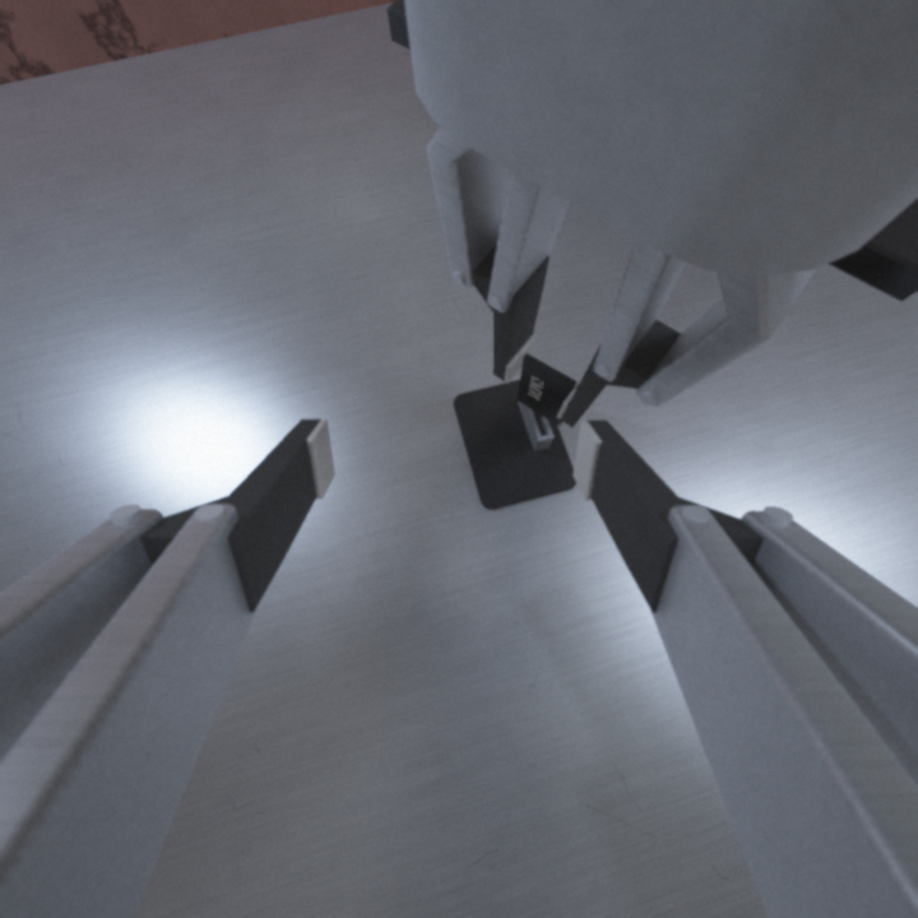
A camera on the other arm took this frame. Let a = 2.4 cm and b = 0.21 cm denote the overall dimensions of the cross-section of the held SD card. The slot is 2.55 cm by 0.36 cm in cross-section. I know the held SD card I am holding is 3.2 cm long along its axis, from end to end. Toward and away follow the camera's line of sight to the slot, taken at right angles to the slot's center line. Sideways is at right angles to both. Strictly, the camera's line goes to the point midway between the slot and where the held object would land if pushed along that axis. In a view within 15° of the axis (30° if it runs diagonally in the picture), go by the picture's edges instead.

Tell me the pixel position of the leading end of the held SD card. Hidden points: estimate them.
[539, 411]

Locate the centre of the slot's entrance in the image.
[536, 411]

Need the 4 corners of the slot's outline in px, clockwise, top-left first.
[524, 389], [532, 387], [548, 434], [541, 436]

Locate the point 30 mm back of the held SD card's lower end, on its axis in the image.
[549, 371]

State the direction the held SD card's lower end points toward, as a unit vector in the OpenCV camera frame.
[0.03, 0.45, 0.89]

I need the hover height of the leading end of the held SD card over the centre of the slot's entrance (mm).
2.6 mm

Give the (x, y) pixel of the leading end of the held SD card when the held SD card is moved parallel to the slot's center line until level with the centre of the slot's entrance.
[538, 414]

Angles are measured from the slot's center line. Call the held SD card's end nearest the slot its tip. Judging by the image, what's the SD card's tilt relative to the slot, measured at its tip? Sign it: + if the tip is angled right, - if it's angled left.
3°

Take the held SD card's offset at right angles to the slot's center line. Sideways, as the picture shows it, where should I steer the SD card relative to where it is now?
Further left

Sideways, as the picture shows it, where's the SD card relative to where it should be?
Too far right

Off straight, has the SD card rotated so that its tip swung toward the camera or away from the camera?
Toward the camera

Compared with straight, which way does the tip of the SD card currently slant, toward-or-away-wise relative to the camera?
Toward the camera

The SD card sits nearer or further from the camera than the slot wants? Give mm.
Nearer, 1.0 mm.

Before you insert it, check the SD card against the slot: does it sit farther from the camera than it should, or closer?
Closer

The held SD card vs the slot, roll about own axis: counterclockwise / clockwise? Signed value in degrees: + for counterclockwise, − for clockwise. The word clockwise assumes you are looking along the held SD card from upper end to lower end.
+37

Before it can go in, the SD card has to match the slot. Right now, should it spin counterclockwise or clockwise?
clockwise
